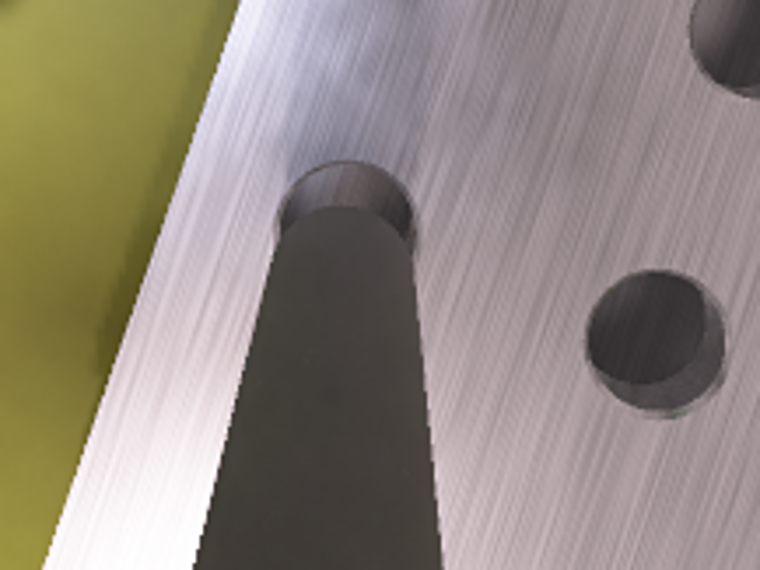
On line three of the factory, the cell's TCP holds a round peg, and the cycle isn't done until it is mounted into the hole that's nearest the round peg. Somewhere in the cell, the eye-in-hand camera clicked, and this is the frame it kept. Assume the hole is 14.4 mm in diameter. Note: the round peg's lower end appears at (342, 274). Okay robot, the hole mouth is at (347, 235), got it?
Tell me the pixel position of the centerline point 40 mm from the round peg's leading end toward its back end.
(327, 472)
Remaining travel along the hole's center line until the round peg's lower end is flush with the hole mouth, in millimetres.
9.9 mm
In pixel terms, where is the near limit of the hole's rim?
(341, 166)
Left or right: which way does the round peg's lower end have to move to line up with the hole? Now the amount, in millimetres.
right, 0.9 mm
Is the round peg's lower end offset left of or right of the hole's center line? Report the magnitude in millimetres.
left, 0.9 mm
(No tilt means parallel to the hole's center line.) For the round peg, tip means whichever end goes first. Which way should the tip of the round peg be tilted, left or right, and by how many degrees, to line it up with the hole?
Left, 3 degrees
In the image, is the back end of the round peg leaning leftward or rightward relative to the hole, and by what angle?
Leftward, 3°
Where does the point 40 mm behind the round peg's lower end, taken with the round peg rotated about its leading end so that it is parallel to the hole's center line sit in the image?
(359, 486)
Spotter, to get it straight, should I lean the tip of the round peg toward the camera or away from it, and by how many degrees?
Toward the camera, 2°
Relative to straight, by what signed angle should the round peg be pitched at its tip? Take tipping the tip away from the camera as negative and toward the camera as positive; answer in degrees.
+2°
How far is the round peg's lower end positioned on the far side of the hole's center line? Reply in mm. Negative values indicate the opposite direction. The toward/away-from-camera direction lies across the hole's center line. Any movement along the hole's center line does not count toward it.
0.5
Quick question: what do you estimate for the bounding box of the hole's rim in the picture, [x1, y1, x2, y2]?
[279, 166, 416, 304]
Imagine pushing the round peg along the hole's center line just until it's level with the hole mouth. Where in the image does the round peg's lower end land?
(339, 241)
